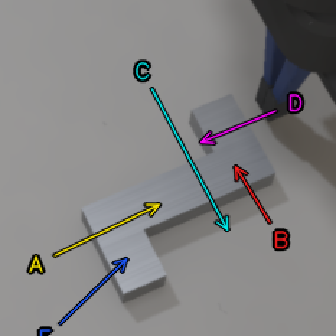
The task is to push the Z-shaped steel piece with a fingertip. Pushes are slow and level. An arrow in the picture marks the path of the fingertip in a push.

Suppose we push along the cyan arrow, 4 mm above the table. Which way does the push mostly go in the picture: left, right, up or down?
down

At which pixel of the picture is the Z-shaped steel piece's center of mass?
[178, 196]

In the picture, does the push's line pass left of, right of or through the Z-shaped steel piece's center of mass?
Right of it

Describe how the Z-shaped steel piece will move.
It slides, and turns clockwise by about 40° (seen from above).
